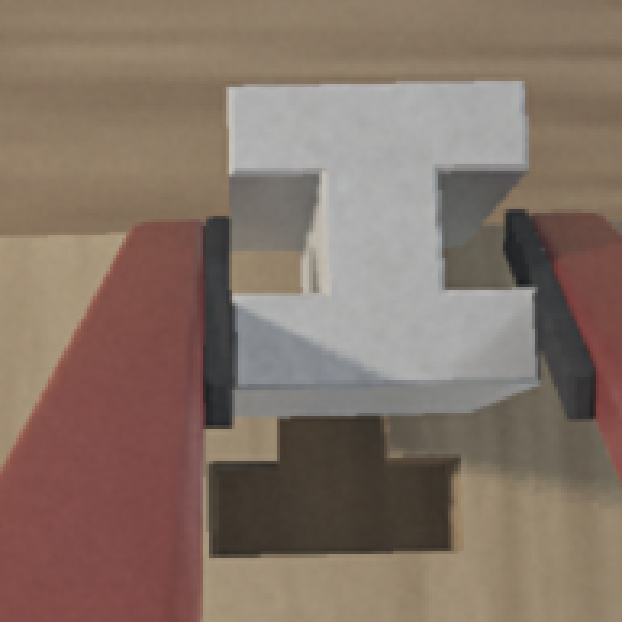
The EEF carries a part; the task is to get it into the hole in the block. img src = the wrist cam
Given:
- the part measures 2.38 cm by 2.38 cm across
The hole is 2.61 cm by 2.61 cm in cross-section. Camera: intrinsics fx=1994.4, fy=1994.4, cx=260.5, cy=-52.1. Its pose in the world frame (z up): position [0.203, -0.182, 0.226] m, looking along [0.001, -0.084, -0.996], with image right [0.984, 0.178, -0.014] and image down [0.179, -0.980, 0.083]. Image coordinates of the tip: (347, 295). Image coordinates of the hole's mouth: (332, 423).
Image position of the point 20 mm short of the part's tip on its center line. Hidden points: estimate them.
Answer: (359, 274)
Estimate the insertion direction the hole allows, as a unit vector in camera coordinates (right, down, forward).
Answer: [0.02, 0.29, 0.96]
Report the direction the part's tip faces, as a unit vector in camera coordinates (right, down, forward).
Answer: [-0.01, 0.27, 0.96]
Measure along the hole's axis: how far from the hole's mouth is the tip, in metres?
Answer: Hard to tell from nearly end-on: about 0.0000 to 0.0140 m. A side view would settle it.
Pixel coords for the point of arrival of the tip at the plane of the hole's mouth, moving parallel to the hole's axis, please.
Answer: (346, 303)
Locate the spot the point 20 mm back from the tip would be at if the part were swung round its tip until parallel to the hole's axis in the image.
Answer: (351, 270)
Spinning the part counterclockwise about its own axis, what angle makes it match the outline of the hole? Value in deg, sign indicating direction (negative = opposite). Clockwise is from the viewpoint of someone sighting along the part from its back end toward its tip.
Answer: 0
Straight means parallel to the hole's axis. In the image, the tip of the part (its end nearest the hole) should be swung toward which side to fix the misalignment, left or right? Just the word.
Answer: right
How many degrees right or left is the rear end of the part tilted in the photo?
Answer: 2° right.
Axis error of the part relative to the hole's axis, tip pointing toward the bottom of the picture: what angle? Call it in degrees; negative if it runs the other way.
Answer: -1
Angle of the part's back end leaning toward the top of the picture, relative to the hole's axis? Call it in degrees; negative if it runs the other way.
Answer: -1
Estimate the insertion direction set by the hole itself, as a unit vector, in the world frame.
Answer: [0.08, -0.36, -0.93]
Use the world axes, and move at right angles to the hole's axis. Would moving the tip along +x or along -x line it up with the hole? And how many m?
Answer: +x, 0.0005 m
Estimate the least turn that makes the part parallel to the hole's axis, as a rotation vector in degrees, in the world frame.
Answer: [-1, -2, 1]
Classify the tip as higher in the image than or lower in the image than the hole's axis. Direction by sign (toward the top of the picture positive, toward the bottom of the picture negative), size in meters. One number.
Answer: 0.0124
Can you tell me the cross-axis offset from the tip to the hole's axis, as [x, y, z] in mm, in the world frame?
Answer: [0.5, -11.6, 4.5]
